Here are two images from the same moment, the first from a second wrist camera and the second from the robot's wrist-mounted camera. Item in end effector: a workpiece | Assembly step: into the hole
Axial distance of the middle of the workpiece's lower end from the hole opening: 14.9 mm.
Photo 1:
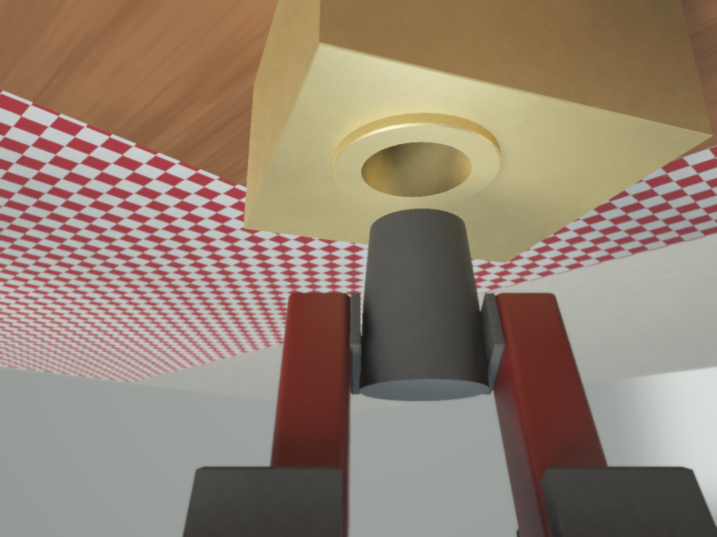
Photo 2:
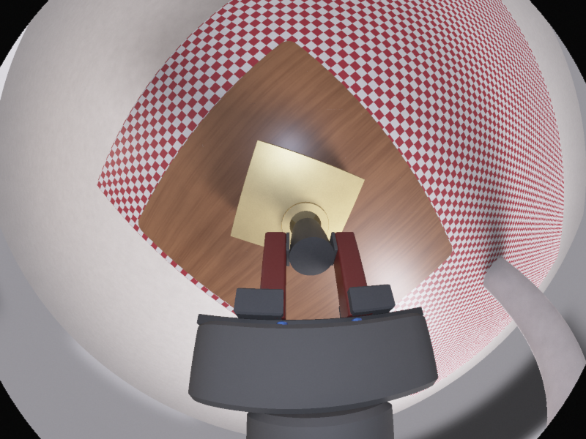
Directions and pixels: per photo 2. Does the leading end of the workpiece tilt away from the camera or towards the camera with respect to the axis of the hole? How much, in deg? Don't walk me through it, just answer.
1.0 deg towards
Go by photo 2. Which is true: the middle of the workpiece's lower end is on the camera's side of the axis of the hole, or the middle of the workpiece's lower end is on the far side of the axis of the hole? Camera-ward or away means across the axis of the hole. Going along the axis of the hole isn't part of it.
camera's side
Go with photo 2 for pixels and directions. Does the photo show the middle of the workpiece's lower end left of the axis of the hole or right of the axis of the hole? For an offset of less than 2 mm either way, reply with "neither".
neither
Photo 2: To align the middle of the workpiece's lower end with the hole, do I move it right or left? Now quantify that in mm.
0 mm
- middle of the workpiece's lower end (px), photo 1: (417, 230)
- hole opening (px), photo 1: (416, 171)
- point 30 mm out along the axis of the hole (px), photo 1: (420, 288)
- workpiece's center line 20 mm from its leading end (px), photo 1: (420, 310)
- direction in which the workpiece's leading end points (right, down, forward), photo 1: [0.00, -0.93, 0.36]
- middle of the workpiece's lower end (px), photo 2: (307, 231)
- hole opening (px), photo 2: (305, 225)
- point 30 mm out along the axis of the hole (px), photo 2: (308, 241)
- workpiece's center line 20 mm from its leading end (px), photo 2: (309, 243)
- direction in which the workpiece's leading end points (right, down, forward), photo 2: [0.00, -0.38, 0.93]
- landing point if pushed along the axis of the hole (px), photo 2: (305, 224)
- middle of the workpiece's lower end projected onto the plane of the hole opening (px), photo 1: (415, 174)
